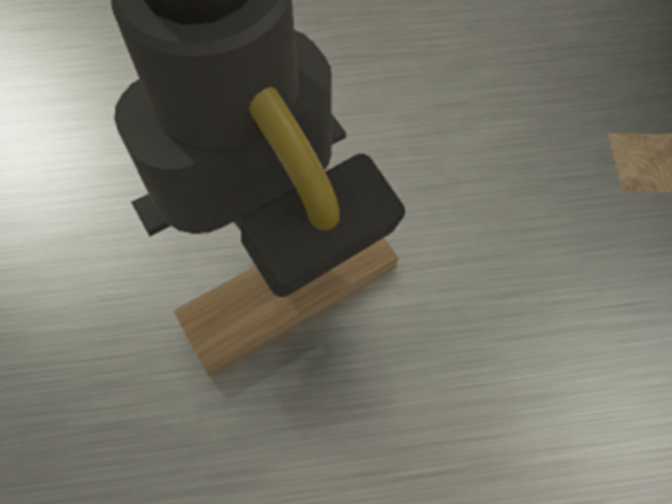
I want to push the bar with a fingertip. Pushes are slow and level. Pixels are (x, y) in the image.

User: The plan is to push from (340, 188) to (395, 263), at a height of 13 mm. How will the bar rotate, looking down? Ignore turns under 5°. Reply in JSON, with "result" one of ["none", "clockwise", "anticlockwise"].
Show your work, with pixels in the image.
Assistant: In the image, it goes mostly down.
The center of mass is at (289, 288).
The push's line passes right of the center of mass.
Pushing down, right of the center of mass, turns it clockwise.
Answer: {"result": "clockwise"}
